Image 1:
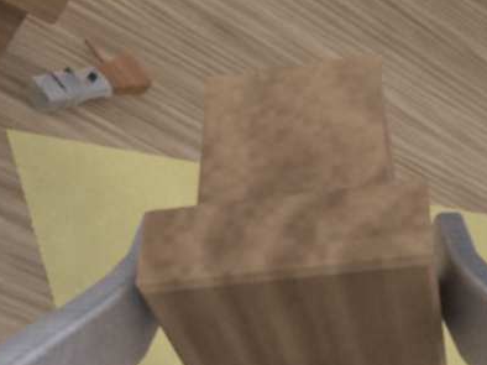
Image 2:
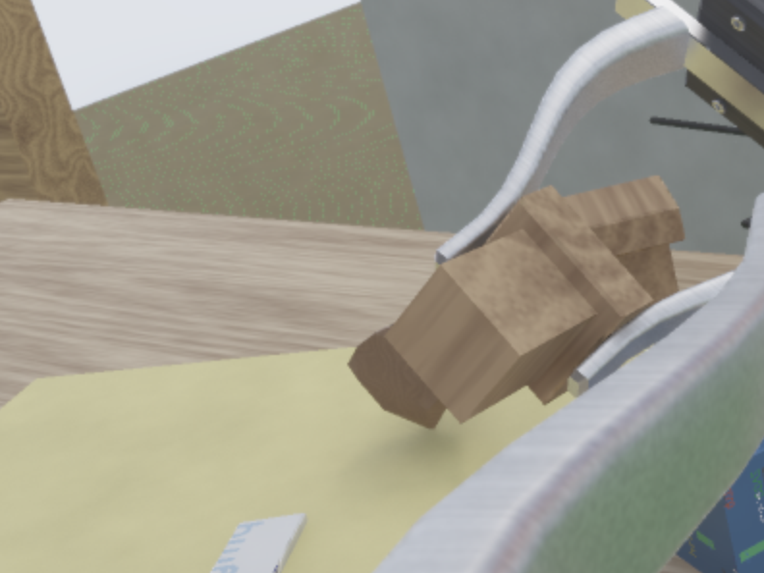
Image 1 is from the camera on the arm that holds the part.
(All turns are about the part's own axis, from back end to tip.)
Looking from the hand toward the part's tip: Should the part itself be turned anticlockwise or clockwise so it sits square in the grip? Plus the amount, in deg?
Clockwise, 10°
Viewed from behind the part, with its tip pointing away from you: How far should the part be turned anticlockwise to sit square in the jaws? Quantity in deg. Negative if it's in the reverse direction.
-10
